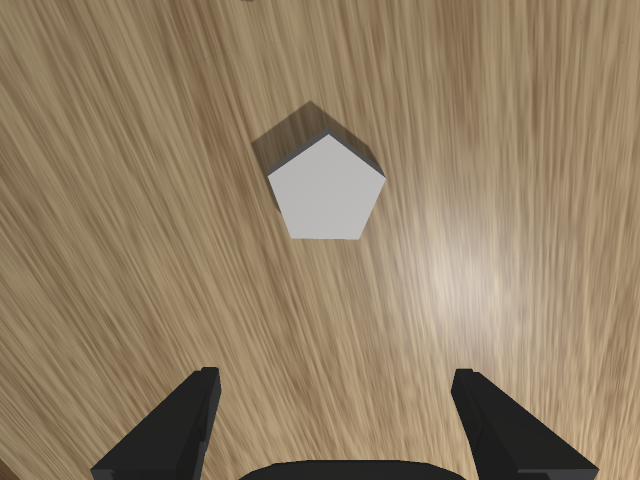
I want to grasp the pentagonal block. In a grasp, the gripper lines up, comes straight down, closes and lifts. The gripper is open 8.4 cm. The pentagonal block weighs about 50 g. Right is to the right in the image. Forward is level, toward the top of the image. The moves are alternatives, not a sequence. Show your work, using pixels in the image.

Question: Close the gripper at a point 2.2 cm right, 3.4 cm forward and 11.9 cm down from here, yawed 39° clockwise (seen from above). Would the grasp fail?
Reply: Open fingertips: [310, 130] and [417, 220]
Their height above the table: 2.1 cm
Way in: clear.
Between the pads: nothing. They close 0.3 cm short of it.
Answer: Yes

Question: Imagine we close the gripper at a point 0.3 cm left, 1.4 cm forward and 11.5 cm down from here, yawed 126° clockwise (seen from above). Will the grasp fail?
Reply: Open fingertips: [282, 262] and [368, 157]
Their height above the table: 2.5 cm
Way in: clear.
Between the pads: nothing. They close 0.7 cm short of it.
Answer: Yes
